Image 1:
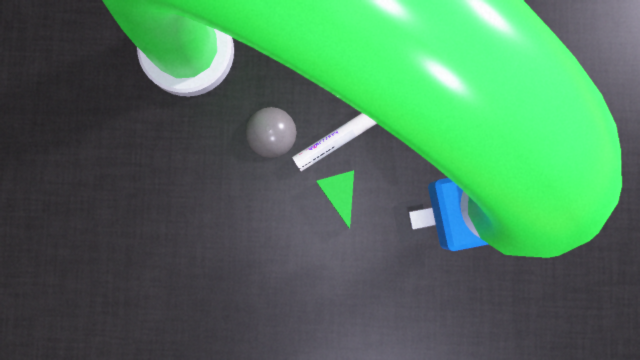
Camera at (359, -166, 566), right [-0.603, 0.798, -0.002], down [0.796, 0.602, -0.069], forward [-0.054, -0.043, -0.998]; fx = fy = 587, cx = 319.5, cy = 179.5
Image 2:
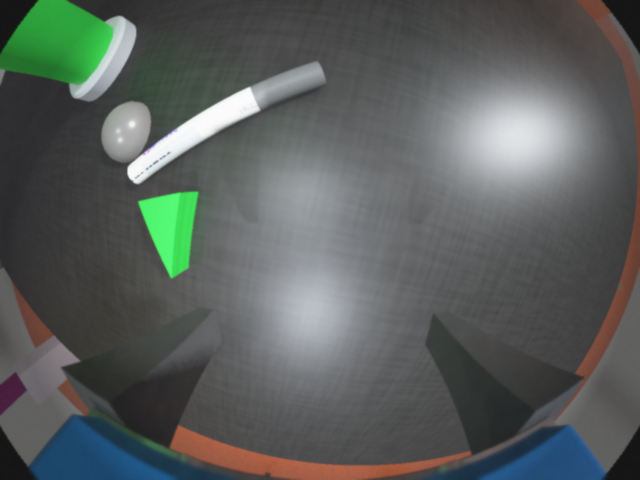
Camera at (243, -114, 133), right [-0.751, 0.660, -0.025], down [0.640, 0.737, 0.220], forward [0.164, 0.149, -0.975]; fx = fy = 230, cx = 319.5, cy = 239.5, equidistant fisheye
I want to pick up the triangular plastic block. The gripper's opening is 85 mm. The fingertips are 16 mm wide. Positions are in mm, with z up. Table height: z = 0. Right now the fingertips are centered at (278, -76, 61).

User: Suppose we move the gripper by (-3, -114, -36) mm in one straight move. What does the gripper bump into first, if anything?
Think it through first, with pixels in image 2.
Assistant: Path of the gripper's tip: (323, 333) to (187, 131)
Height above the table: 61 mm to 25 mm
Nothing is in the way.
Answer: Nothing
